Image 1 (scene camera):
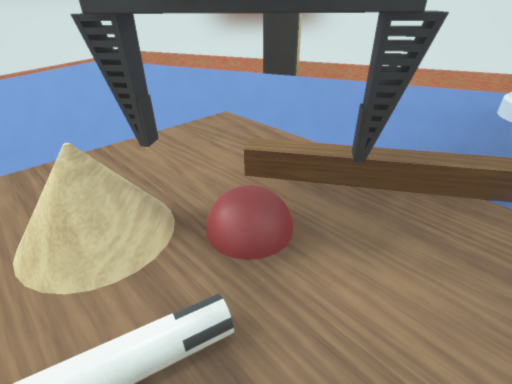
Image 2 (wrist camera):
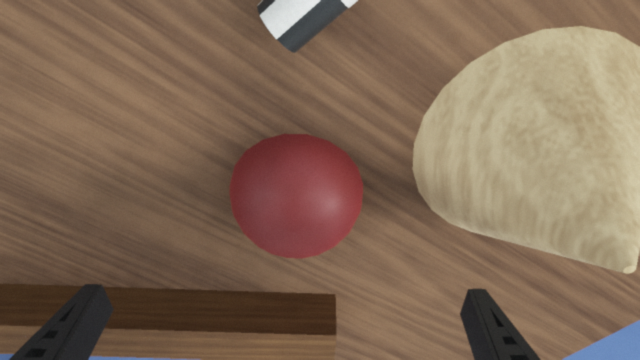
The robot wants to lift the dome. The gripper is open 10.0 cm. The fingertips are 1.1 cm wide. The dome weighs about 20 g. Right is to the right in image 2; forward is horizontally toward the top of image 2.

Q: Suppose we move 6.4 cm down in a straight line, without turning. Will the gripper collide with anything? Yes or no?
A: Yes
